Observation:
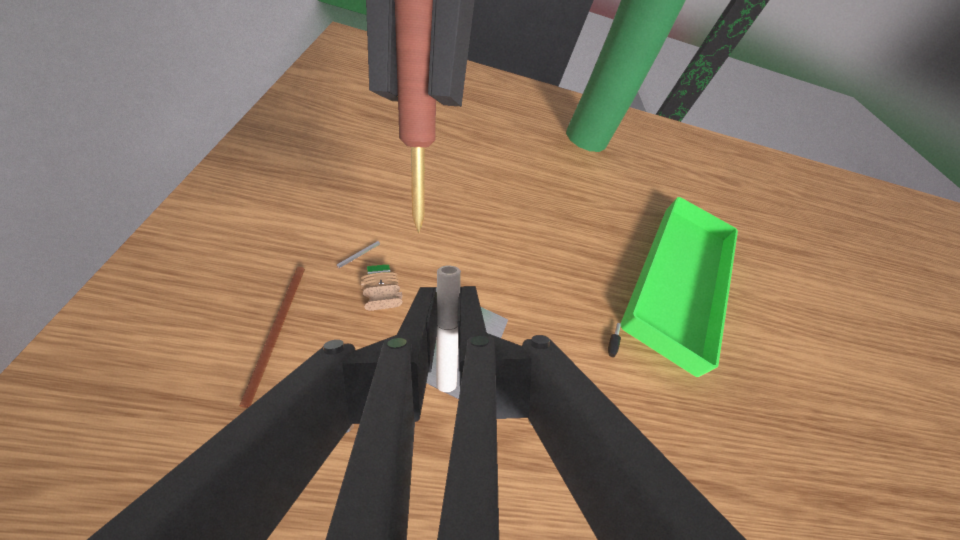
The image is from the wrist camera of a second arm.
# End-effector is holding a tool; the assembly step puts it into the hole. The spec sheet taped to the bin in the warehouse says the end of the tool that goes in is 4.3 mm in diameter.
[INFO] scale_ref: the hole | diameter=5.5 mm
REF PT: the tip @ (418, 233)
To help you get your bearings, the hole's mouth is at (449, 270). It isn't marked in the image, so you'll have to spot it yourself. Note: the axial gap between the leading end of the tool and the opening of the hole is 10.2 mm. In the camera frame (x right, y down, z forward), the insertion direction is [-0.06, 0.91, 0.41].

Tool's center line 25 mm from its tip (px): (417, 160)
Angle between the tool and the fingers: 11°
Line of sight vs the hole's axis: 64°
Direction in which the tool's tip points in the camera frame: [-0.07, 0.90, 0.43]
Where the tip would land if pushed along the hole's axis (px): (419, 259)
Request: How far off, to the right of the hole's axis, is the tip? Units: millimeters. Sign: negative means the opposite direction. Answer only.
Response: -11
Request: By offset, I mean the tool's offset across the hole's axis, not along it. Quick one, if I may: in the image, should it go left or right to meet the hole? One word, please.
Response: right
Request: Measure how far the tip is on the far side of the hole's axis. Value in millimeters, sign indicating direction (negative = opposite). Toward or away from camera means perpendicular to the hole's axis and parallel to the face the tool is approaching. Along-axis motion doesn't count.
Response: 9
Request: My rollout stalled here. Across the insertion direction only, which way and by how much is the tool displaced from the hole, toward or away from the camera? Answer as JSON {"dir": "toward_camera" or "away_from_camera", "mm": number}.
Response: {"dir": "away_from_camera", "mm": 9}
